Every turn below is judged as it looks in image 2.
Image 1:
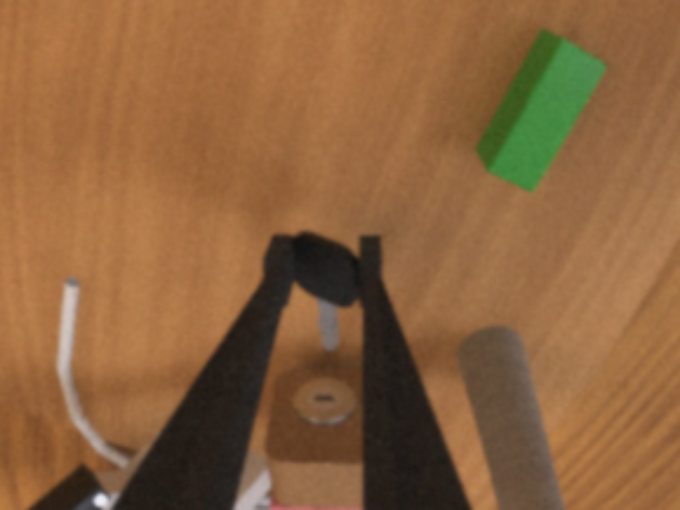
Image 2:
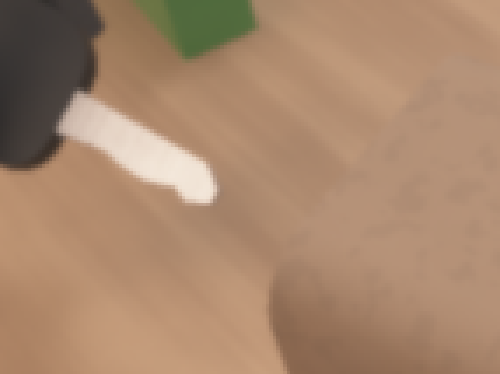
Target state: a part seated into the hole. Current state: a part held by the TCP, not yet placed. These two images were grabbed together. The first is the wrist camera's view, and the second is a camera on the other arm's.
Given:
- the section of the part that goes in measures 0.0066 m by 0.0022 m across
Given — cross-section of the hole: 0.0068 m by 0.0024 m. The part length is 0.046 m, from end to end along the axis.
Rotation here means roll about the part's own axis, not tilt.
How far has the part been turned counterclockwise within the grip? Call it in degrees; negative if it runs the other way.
+30
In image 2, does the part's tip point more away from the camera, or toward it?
Toward
